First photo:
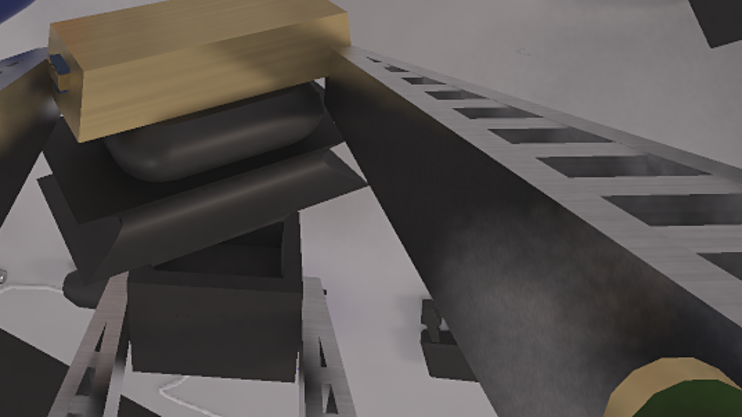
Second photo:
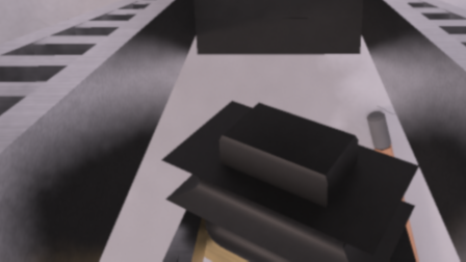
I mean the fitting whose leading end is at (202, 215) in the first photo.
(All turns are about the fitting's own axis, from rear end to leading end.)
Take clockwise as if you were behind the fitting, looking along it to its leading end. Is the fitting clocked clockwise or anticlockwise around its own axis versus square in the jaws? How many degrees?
Anticlockwise, 25.2 degrees
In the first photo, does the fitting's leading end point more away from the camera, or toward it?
Away
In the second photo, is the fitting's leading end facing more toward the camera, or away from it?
Toward
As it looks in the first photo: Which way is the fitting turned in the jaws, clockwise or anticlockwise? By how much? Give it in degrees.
Anticlockwise, 25.2 degrees
